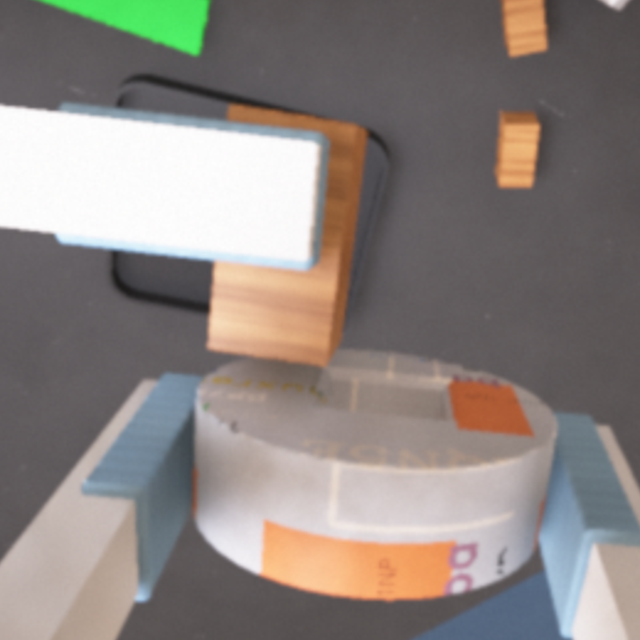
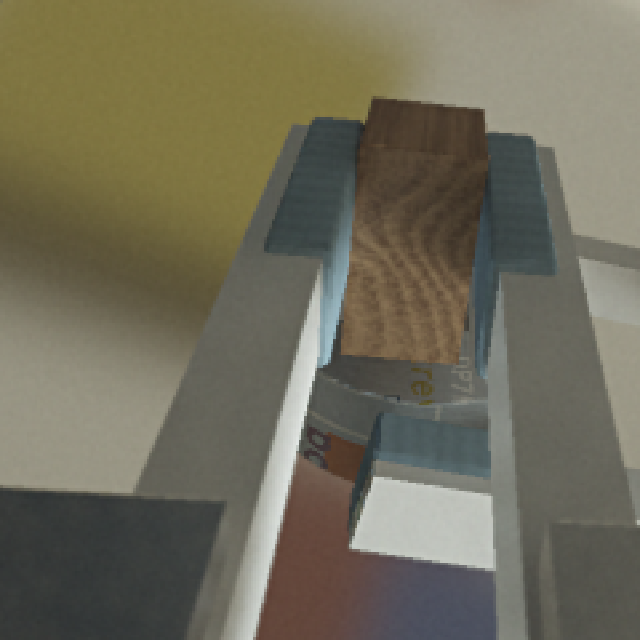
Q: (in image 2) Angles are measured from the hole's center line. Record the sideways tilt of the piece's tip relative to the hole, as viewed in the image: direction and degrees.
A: Right, 2°

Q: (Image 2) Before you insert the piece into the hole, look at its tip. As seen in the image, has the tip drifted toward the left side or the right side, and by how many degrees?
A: The right side, 2 degrees

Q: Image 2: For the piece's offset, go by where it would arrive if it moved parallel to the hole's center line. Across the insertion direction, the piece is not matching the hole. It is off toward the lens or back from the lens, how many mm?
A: Toward the lens, 16 mm.

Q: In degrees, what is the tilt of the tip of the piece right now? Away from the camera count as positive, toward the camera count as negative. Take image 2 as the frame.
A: -2°

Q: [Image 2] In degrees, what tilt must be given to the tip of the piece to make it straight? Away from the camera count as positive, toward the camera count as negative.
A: +2°

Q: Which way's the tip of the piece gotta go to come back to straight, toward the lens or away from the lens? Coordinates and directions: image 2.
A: Away

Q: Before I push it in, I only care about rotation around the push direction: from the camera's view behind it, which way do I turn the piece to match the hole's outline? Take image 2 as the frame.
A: Counterclockwise
